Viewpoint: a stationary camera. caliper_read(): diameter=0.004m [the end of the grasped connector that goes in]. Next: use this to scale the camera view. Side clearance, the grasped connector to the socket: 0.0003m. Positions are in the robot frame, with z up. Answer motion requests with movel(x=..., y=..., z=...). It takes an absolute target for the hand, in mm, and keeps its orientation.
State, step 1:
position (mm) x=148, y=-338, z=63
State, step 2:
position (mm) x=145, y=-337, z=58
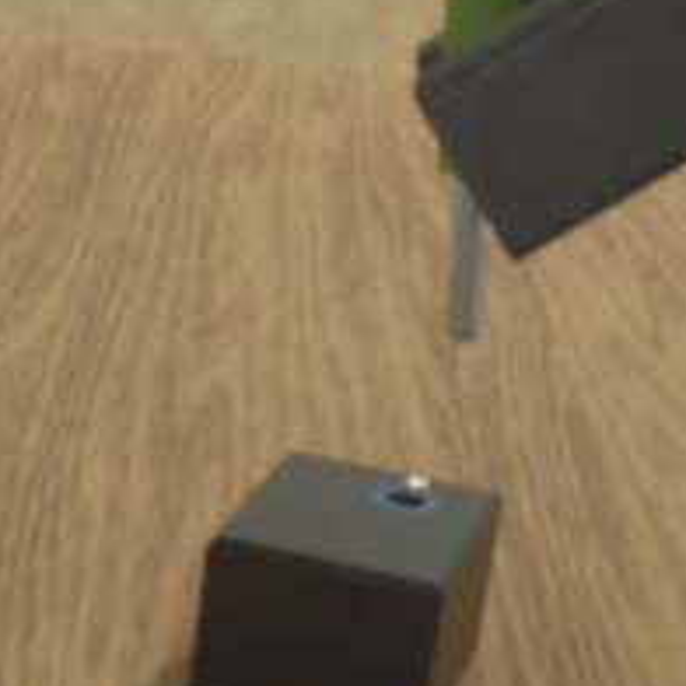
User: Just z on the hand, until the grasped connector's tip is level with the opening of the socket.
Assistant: movel(x=145, y=-337, z=39)

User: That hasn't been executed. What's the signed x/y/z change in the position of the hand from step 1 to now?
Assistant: x=-3, y=1, z=-5
